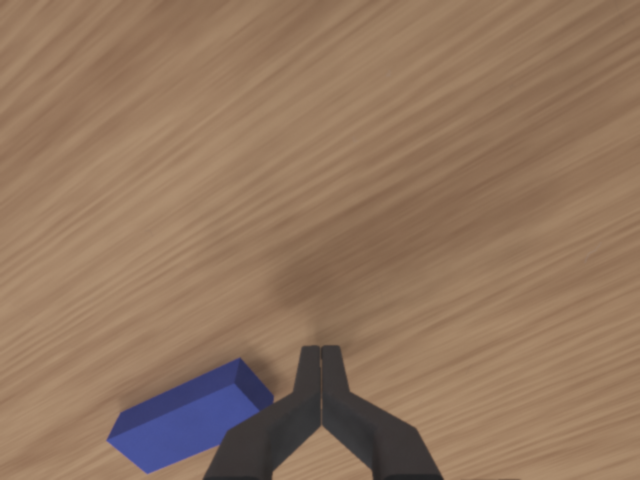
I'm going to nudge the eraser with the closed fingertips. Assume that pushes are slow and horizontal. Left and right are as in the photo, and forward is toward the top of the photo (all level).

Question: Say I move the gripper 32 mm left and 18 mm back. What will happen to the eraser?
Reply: It slides along with almost no turn.
